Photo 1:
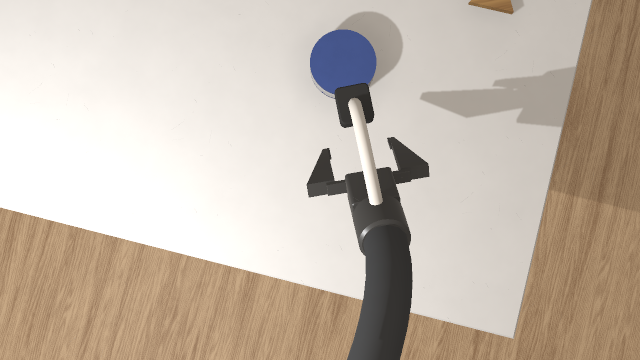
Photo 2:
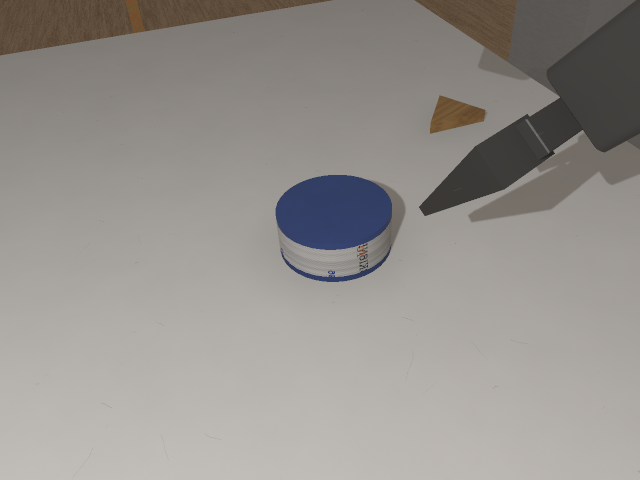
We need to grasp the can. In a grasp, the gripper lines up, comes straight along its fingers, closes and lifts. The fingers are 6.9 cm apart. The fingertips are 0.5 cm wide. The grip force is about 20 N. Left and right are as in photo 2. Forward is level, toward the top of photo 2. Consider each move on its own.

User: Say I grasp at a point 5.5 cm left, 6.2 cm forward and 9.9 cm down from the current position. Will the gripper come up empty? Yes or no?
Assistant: Yes

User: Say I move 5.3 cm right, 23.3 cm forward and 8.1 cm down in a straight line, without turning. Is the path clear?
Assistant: Yes.
